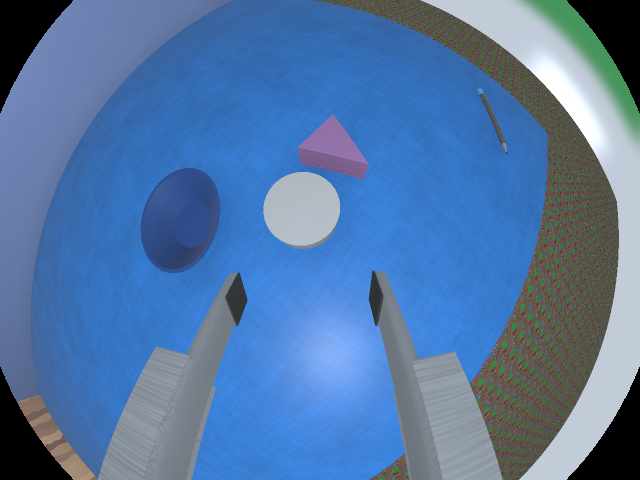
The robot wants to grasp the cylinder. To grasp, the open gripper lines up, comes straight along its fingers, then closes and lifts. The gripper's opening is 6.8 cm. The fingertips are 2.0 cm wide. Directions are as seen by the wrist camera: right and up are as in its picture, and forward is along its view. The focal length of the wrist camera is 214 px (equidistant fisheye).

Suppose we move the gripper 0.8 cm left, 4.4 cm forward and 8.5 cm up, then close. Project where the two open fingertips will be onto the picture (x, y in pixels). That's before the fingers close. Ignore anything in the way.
[255, 162] and [344, 158]

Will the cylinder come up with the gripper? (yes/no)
no

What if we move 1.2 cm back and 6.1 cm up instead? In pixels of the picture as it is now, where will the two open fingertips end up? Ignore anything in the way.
[237, 169] and [374, 162]

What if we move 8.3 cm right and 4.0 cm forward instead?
[377, 275] and [455, 269]
